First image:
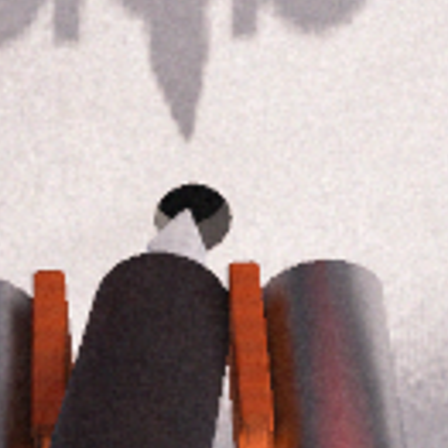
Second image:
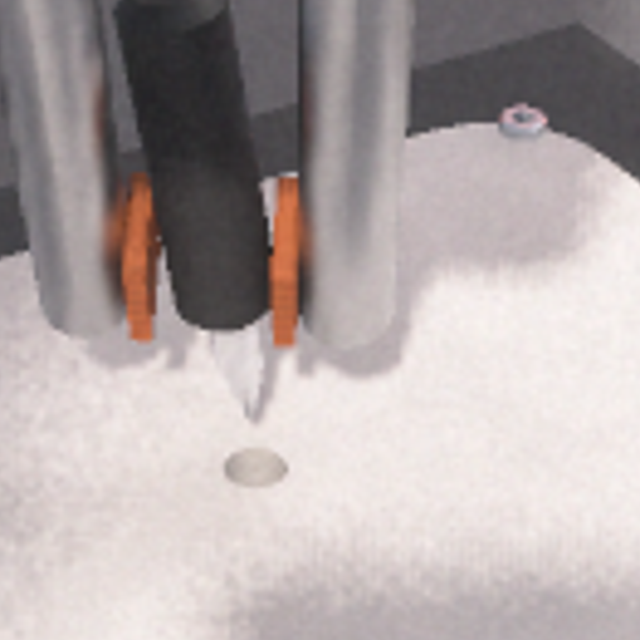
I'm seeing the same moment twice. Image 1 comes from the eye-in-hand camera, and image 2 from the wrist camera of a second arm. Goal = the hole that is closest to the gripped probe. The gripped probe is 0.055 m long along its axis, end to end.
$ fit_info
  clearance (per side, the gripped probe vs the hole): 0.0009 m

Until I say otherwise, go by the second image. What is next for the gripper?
Swing the gripped probe's rear end 9 deg right and 3 deg away from the camera, pivoting on its leading end. Shift the gripped probe 3 mm toward the camera. Then guide it straight in.
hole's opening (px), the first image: (192, 219)
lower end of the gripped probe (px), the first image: (186, 213)
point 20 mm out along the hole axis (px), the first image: (203, 322)
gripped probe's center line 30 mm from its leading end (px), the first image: (141, 405)
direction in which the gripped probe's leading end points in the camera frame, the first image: [0.11, -0.49, 0.86]
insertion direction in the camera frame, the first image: [-0.03, -0.44, 0.90]
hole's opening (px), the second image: (255, 467)
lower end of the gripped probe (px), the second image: (250, 417)
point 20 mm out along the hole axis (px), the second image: (256, 319)
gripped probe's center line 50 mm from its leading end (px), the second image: (175, 29)
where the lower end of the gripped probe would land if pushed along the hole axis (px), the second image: (250, 451)
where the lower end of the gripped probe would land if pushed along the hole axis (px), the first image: (184, 191)
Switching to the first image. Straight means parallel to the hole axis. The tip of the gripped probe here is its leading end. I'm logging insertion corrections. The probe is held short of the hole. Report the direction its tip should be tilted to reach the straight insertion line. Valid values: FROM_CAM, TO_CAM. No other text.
FROM_CAM
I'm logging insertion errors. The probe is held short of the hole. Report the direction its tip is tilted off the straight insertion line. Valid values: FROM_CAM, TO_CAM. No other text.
TO_CAM
